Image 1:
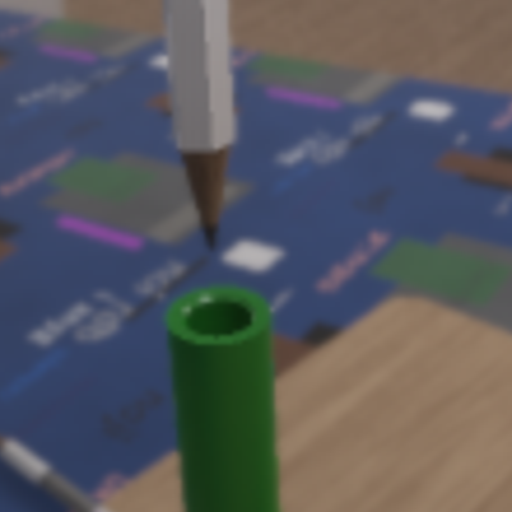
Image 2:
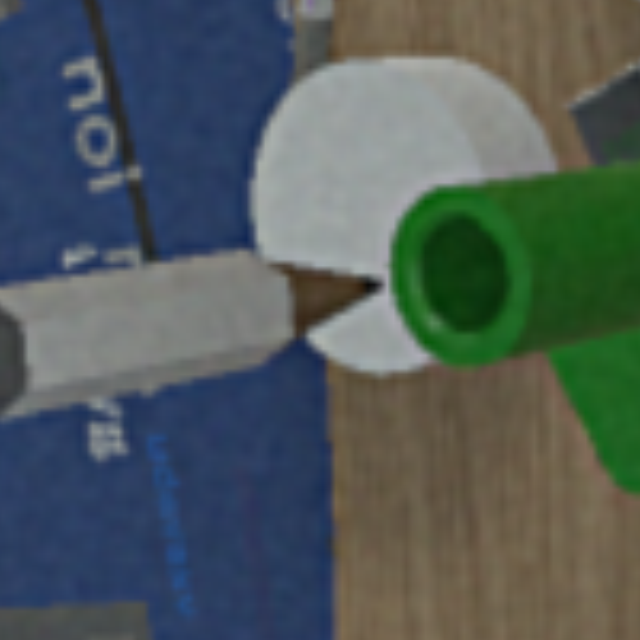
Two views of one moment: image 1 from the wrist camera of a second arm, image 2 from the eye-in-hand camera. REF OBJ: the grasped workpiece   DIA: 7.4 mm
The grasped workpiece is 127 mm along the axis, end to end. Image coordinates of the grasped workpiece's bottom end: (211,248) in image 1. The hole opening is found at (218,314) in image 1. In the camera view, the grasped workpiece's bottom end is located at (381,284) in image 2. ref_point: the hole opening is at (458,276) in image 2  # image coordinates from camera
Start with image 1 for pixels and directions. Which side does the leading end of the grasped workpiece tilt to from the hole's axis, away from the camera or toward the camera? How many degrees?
0°
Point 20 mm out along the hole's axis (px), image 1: (208,167)
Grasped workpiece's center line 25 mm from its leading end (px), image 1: (198,53)
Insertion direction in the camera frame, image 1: [0.07, 0.93, 0.37]
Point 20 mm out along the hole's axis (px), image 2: (292,307)
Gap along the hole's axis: 9 mm
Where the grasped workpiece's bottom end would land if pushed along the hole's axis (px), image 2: (450,272)
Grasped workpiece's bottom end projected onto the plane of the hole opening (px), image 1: (216,311)
